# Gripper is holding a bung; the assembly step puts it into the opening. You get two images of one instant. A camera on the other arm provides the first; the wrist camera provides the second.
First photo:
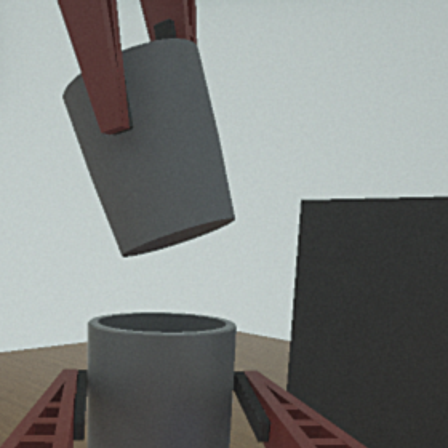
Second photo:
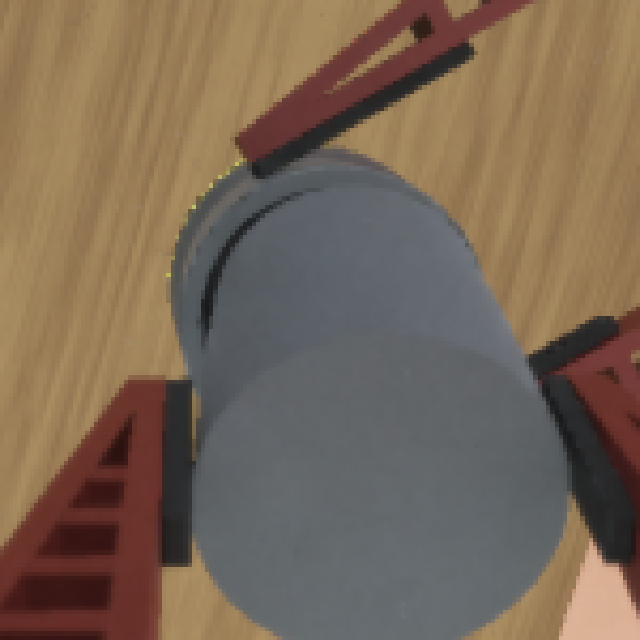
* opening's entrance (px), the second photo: (334, 323)
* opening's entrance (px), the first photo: (161, 321)

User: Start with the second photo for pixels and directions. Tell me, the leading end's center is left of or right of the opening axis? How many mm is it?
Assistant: left, 0.1 mm
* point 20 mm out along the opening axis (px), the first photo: (164, 239)
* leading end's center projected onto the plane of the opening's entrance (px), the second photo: (333, 293)

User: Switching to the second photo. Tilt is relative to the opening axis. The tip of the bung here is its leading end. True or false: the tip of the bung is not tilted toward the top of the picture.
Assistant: False

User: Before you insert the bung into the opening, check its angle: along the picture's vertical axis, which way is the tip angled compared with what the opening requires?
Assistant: Up
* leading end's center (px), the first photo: (177, 238)
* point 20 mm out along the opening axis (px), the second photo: (347, 342)
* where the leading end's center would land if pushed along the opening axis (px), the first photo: (174, 323)
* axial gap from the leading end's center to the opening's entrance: 20.3 mm
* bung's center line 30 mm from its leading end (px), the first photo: (141, 115)

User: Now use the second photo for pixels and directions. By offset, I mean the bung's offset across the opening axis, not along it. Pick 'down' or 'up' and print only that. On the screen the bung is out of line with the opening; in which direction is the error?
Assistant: up

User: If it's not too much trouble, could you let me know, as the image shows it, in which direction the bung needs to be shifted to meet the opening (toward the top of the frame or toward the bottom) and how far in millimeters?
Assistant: Toward the bottom of the frame, 3.6 mm
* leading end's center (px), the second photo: (347, 309)
